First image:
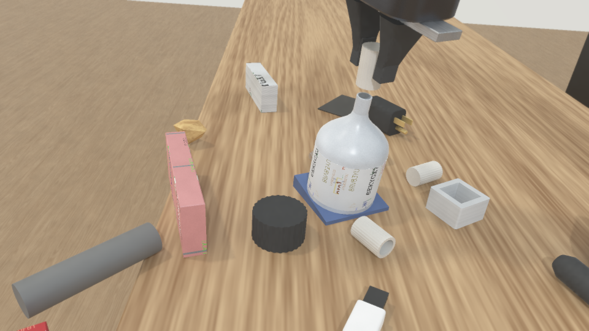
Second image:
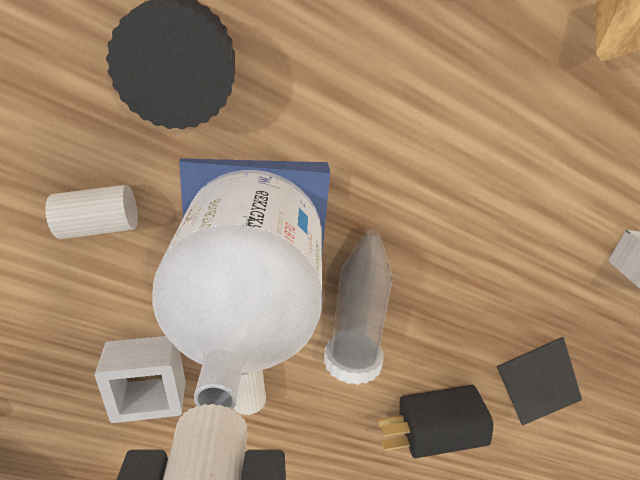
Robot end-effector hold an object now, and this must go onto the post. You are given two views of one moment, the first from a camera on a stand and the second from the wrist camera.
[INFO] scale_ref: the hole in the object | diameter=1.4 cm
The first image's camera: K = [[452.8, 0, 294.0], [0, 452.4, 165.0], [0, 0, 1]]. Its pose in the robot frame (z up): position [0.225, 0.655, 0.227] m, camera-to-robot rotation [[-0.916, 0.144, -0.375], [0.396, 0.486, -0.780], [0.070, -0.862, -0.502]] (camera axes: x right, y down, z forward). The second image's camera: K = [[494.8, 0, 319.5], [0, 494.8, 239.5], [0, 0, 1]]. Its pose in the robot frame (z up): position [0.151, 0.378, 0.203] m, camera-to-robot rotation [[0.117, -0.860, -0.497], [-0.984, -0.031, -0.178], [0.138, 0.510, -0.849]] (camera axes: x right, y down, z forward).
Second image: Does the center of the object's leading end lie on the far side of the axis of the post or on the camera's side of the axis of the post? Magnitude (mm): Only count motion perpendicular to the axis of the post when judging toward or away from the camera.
1.1 mm to the far side

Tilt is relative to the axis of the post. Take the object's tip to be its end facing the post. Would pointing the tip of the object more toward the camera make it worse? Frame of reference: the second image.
No

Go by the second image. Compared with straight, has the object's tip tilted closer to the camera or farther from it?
Farther from the camera.

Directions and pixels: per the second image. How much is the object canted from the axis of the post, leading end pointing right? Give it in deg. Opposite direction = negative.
-2.4
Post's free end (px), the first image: [364, 95]
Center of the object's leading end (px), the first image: [368, 84]
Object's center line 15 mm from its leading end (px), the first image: [371, 66]
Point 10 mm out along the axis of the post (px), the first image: [367, 84]
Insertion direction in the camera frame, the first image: [-0.13, 0.79, 0.60]
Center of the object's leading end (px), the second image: [212, 429]
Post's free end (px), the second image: [215, 400]
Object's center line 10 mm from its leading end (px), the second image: [206, 461]
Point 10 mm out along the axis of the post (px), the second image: [208, 429]
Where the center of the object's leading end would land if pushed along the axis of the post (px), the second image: [218, 403]
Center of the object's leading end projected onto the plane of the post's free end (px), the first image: [365, 95]
